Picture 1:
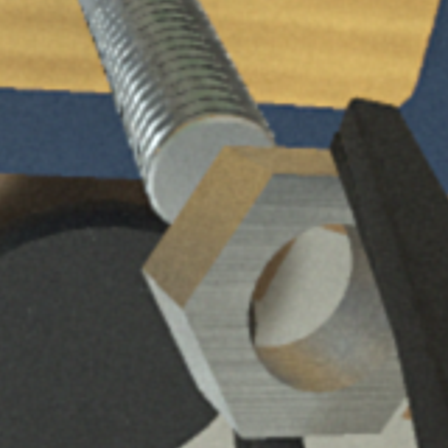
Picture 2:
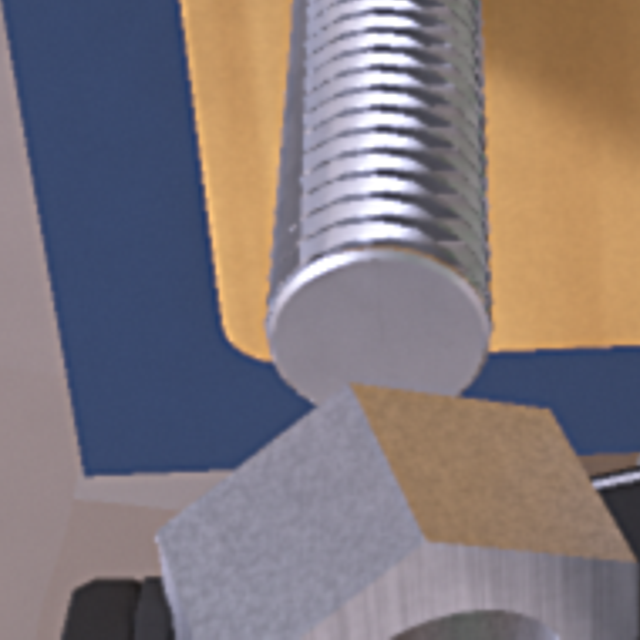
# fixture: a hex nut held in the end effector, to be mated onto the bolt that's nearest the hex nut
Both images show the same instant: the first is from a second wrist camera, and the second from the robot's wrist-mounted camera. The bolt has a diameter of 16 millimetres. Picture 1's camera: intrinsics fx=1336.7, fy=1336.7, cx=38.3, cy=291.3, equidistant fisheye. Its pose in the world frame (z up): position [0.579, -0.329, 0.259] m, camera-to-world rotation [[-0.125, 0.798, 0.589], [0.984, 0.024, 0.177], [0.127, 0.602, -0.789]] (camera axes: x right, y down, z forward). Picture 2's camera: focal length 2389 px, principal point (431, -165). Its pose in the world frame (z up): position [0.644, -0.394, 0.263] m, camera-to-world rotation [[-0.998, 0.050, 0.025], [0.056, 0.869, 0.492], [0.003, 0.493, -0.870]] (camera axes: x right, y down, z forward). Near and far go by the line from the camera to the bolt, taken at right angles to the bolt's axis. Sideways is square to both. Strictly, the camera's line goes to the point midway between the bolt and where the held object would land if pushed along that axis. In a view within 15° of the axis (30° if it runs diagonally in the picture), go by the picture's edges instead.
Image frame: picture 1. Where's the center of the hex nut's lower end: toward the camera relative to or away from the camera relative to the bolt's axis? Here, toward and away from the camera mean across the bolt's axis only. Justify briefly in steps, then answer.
Picture 1: leading end at (278, 269), bolt at (216, 177)
Picture 2: leading end at (363, 548), bolt at (379, 341)
Let g be the gap along the axis, d the offset away from picture 1's camera, and s the offset to the right in picture 1
s ≈ 2.1 mm
In picture 1 it looks 11.2 mm out along the axis: 0.58 g + 0.81 d - 0.01 s = 11.2
In picture 2 it looks -0.7 mm across the axis (right is positive): -0.8 d + 0.6 s = -0.7
Solving: g = 15.9 mm, d = 2.4 mm
Answer: away

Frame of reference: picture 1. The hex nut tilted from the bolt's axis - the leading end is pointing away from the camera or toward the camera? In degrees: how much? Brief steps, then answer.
Leading end at (278, 269)
10 mm back along its center line: (315, 298)
If it were straight, that would be at (305, 330)
The difference has a component of 20.4 px toward the camera
At about 7.6 px/mm, that's 20.4 / 7.6 = 2.7 mm
Its back end leans asin(2.7 / 10) = 16° that way, so its leading end points away from the camera
Answer: away, 16°

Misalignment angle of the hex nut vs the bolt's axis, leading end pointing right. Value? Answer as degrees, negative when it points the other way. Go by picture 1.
-13
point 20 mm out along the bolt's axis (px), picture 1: (262, 285)
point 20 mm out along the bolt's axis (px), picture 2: (373, 561)
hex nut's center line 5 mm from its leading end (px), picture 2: (389, 606)
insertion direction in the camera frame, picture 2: [0.00, -0.49, 0.87]
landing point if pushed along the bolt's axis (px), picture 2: (368, 375)
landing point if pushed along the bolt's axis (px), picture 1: (240, 186)

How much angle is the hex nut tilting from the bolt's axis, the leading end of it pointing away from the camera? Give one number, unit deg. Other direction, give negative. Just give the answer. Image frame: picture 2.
-1

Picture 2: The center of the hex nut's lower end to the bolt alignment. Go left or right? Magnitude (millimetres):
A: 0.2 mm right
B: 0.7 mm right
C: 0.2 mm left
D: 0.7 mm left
B

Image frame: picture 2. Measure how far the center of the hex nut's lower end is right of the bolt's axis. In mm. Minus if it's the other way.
-0.7
